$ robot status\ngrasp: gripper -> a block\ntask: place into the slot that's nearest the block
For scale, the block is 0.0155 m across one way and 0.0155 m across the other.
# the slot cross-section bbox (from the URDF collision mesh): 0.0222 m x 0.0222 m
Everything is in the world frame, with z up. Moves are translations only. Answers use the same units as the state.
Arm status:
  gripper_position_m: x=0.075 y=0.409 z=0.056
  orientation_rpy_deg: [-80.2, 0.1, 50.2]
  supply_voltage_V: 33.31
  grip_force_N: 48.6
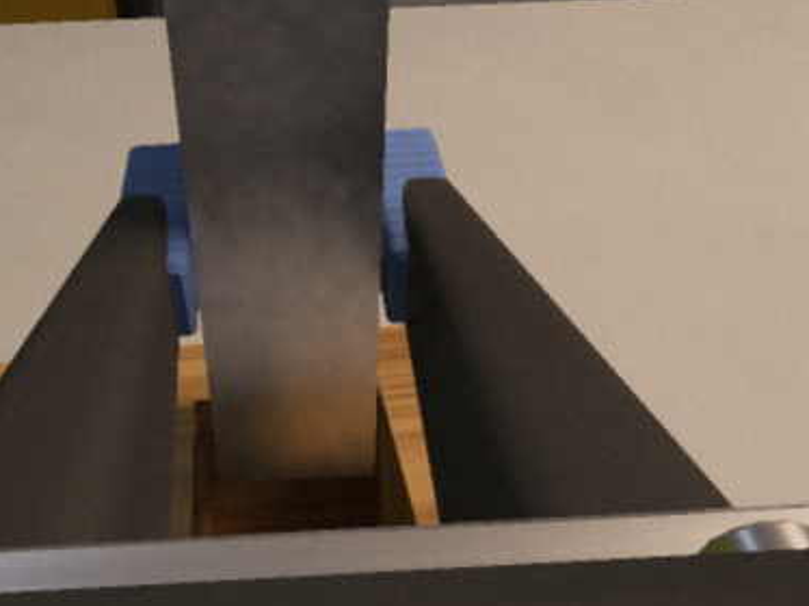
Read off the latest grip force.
48.6 N
